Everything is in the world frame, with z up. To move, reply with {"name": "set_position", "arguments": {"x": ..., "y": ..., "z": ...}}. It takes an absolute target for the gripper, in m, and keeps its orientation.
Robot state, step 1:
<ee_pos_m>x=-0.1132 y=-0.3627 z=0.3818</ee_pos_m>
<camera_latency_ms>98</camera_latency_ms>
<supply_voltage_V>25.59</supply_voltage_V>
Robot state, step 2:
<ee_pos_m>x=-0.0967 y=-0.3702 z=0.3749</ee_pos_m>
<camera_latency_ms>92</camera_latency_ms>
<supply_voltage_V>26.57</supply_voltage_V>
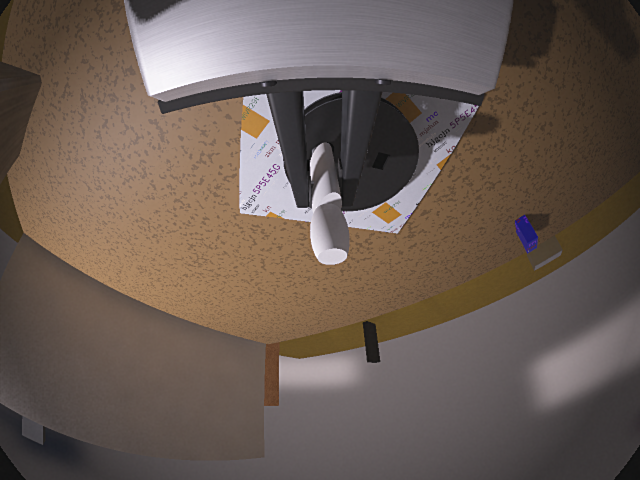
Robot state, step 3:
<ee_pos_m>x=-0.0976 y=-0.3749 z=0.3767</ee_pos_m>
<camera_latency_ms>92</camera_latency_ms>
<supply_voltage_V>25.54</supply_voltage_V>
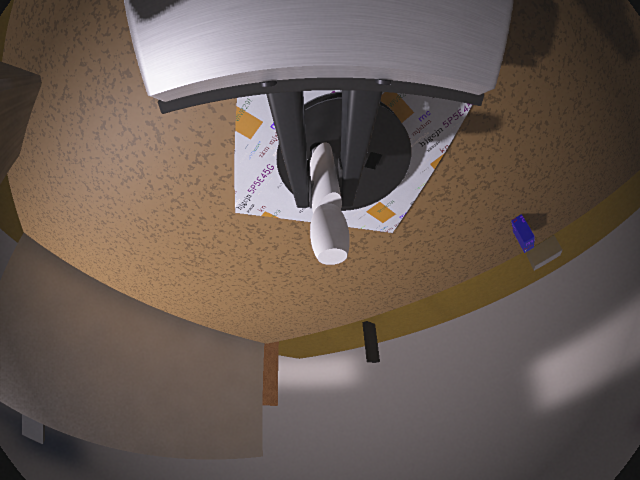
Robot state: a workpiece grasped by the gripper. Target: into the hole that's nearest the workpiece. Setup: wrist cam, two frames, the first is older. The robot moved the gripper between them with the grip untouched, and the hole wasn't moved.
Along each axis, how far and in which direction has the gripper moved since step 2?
x=-0.0009 y=-0.0047 z=0.0018
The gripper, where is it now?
x=-0.0976 y=-0.3749 z=0.3767
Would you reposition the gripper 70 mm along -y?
{"name": "set_position", "arguments": {"x": -0.0976, "y": -0.4449, "z": 0.3767}}
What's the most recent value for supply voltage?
25.54 V
